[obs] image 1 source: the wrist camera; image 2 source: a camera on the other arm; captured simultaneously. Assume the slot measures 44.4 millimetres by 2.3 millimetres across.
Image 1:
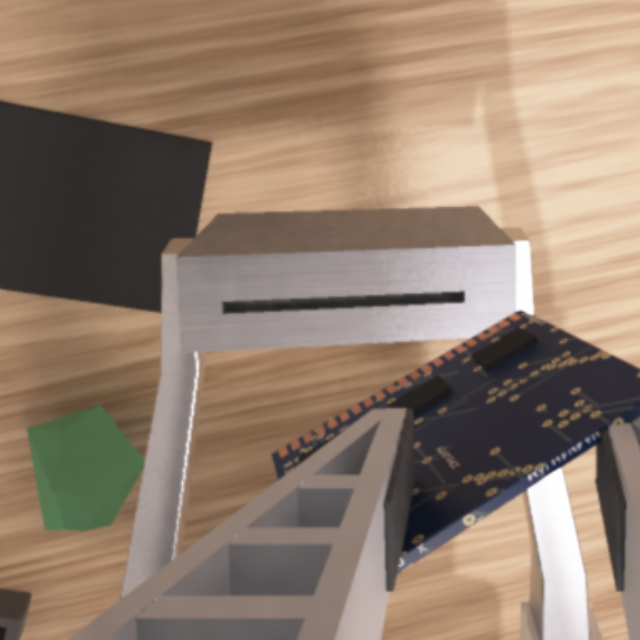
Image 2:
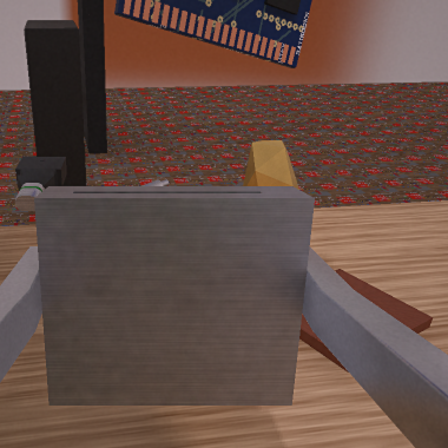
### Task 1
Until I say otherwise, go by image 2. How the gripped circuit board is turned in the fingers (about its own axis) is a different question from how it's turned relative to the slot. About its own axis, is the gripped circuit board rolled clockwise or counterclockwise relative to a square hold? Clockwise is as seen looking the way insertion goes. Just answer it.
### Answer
counterclockwise

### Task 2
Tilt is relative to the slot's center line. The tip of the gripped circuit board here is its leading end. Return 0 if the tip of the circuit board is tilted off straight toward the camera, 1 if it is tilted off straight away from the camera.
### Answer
0

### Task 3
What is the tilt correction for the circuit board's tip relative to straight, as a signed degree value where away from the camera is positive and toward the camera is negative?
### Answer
+5°

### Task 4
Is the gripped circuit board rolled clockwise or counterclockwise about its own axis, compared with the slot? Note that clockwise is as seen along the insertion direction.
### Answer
counterclockwise

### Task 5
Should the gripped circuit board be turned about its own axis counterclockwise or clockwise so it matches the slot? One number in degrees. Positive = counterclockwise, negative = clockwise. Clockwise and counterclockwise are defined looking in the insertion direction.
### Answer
-25

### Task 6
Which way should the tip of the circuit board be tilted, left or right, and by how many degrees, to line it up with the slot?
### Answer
Right, 10 degrees

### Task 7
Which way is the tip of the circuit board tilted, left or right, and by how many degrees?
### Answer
Left, 10 degrees

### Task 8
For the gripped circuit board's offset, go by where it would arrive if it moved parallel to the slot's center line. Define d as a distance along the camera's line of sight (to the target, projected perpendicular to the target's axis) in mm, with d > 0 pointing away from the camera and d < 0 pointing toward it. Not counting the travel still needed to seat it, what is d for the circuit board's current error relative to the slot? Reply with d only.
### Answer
-5
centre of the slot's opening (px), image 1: (346, 302)
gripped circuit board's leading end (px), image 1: (403, 382)
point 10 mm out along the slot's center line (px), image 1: (345, 316)
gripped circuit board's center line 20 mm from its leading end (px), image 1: (436, 419)
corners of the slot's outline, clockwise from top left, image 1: (221, 301), (464, 291), (465, 302), (222, 313)
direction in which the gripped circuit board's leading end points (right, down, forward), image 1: [-0.33, -0.05, 0.94]
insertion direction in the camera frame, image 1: [-0.16, -0.12, 0.98]
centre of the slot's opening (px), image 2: (167, 192)
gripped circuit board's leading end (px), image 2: (213, 43)
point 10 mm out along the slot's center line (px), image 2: (168, 148)
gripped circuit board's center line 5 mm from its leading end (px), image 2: (218, 17)
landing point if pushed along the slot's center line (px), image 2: (207, 196)
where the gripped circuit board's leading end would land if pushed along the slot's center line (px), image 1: (393, 327)
